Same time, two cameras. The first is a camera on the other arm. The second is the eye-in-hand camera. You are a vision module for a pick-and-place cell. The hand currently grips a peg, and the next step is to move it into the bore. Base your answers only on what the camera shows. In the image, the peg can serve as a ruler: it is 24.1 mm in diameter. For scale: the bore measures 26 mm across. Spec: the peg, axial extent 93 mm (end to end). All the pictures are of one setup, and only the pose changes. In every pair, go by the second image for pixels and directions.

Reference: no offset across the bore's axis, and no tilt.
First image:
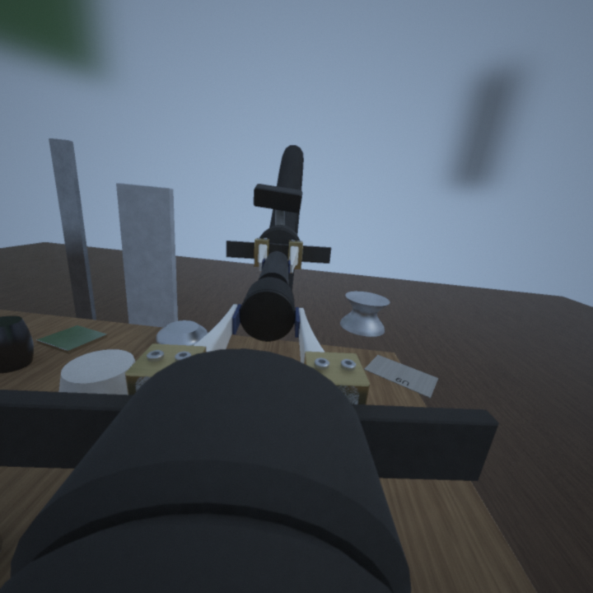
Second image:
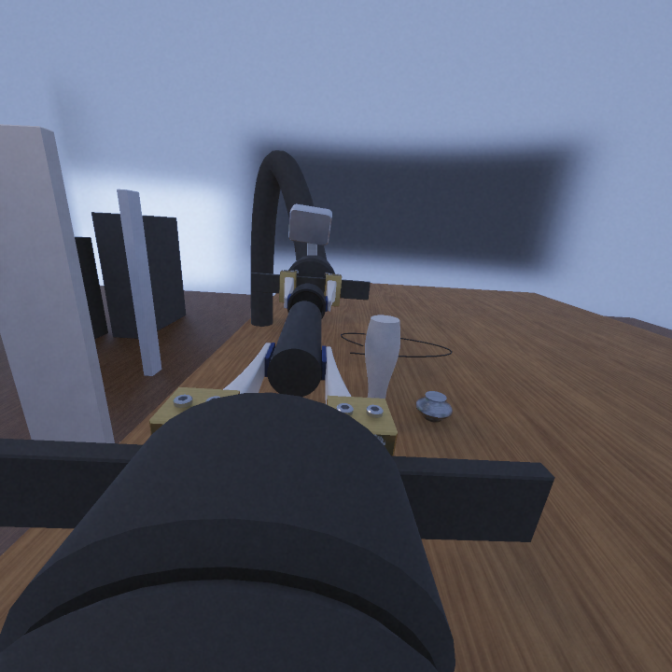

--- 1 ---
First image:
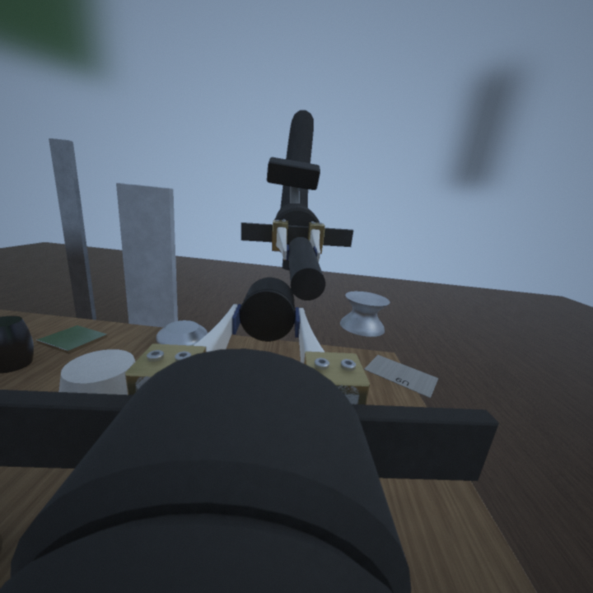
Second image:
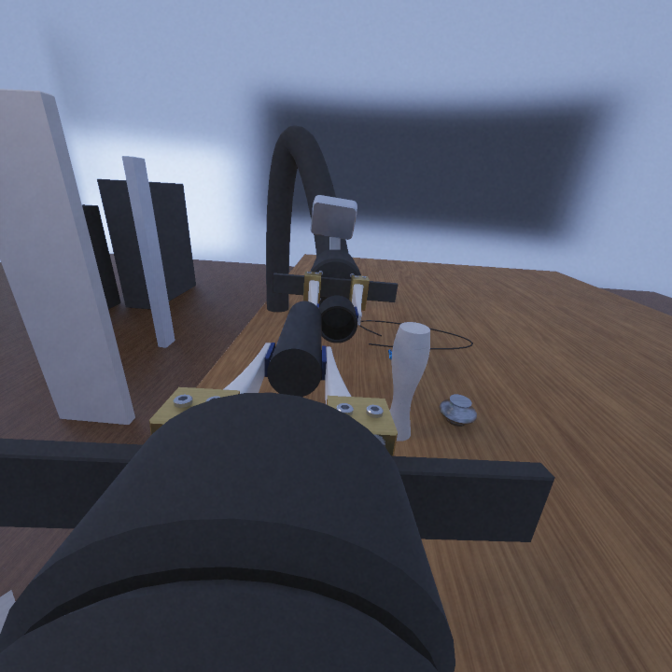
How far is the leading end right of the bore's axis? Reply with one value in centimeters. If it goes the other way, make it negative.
-2.47
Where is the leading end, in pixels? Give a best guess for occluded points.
(304, 317)

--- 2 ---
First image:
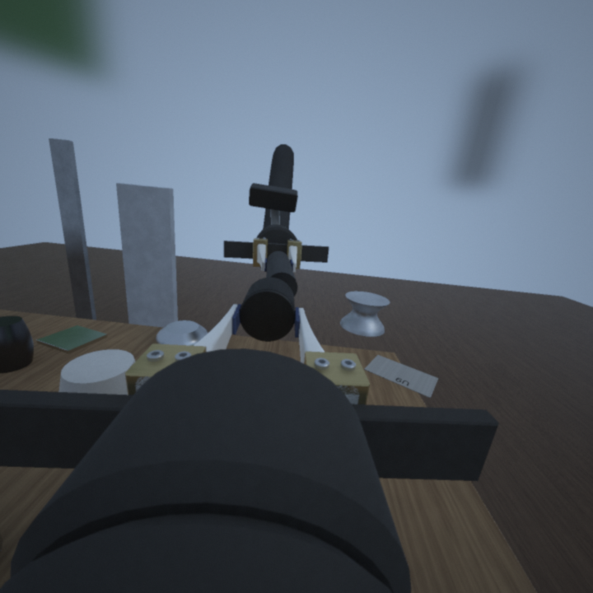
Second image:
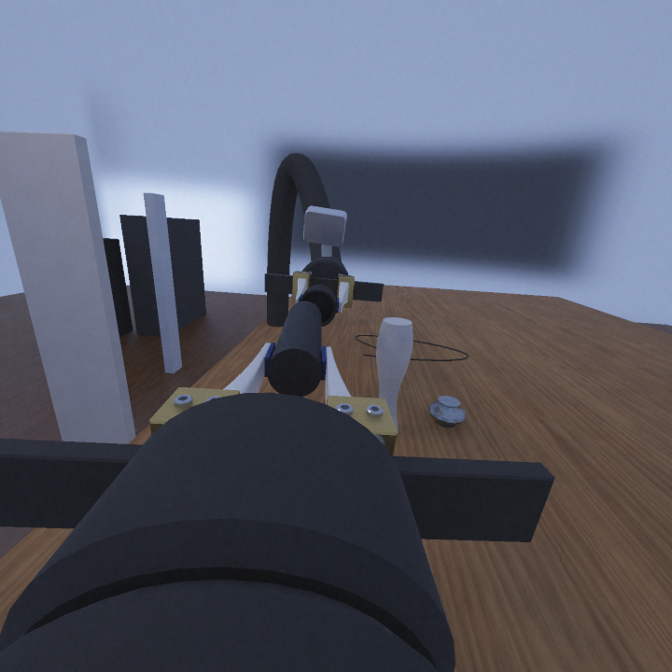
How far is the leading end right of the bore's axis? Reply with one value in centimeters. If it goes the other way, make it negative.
-0.68
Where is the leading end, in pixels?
(304, 317)

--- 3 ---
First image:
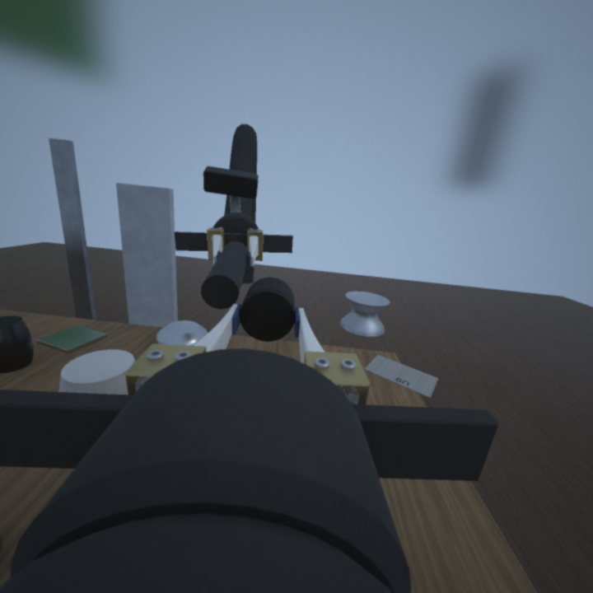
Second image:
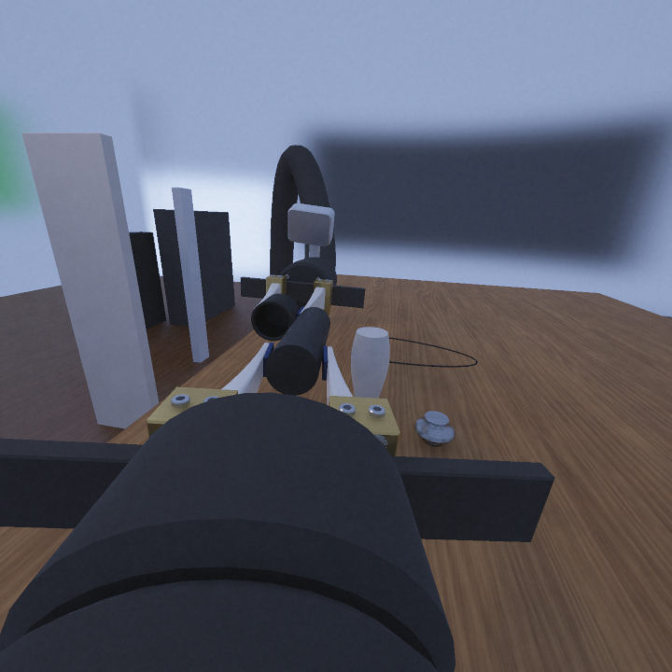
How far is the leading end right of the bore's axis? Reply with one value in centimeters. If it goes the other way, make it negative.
3.28
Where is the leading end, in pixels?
(314, 323)
